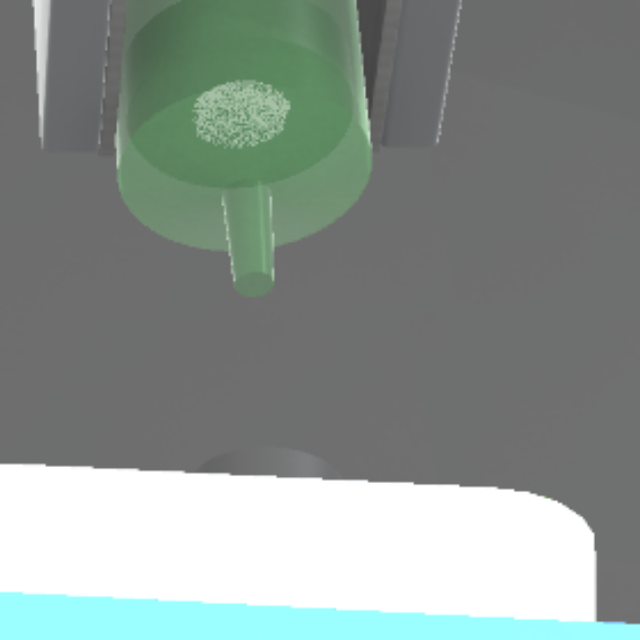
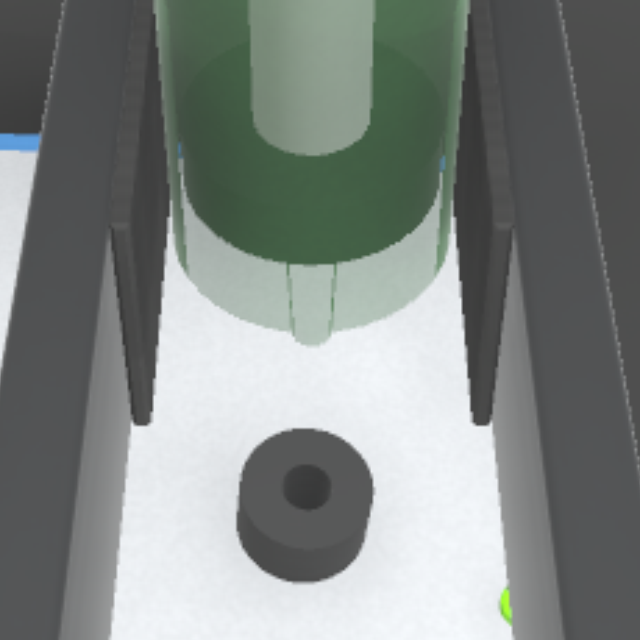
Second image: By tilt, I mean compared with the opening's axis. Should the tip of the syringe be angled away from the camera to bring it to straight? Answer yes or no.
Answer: yes
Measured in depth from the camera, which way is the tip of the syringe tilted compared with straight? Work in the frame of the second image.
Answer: Toward the camera
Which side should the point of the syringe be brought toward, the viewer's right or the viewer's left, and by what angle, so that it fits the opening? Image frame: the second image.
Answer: The viewer's left, 5.1°
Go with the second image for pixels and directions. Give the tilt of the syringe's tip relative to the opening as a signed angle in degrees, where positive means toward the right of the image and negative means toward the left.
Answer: +5.1°
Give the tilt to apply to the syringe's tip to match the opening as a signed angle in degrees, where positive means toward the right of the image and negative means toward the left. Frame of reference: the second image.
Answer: -5.1°
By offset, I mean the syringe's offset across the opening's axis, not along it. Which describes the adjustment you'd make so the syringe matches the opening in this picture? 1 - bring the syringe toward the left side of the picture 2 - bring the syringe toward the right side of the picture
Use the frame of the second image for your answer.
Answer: 2
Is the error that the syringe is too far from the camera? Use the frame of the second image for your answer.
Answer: Yes
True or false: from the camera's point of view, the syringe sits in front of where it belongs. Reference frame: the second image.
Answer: False
